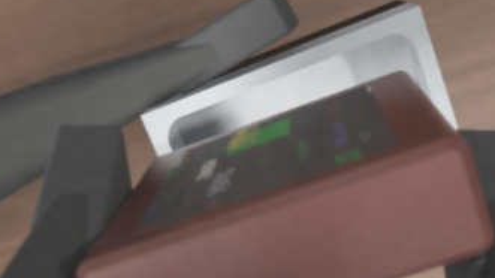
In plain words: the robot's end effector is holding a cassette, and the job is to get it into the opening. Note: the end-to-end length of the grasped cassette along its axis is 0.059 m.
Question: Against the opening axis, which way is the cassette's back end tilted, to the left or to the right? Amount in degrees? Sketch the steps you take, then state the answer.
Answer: Leading end at (288, 151)
50 mm back along its center line: (282, 237)
If it were straight, that would be at (288, 229)
The difference has a component of 5.9 px to the left
At about 7.87 px/mm, that's 5.9 / 7.87 = 0.7 mm
Its back end leans asin(0.7 / 50) = 1° that way, so its leading end points to the right
Final answer: left, 1 deg

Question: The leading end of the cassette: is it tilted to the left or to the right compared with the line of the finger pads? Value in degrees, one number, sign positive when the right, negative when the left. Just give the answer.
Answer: +1

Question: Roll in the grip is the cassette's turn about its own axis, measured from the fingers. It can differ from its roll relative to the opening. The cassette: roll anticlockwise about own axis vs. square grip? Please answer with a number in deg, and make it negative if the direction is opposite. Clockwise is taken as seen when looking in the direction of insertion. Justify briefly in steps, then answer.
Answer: Across its leading end, its midline runs from (170, 192) to (412, 108)
Square in the fingers, that would run from (160, 149) to (417, 153)
So it's rolled about 21° anticlockwise
Final answer: +21

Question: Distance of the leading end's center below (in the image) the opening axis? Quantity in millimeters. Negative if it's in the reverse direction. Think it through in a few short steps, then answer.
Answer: Leading end at (288, 151), opening at (299, 122)
Gap along the axis ≈ 24.0 mm
Pushed straight in, it lands at (288, 128)
Its miss has a component of 6.7 px toward the bottom of the picture
Scale that way ≈ 4.86 px/mm
Offset = 6.7 / 4.86 = 1.4 mm
Final answer: +1.4

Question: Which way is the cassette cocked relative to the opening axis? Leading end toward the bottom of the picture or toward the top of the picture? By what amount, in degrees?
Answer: up, 1 deg

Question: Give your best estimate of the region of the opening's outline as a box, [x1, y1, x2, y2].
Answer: [160, 27, 438, 209]

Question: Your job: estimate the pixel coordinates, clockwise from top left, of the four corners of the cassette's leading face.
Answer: (157, 162), (402, 75), (422, 140), (182, 222)

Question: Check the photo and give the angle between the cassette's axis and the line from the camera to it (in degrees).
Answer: 13 deg

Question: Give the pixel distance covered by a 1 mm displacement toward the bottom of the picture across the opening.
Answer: 4.9

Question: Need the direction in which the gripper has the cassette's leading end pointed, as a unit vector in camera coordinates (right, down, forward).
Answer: [0.04, -0.36, 0.93]

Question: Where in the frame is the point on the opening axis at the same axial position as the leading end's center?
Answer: (300, 144)
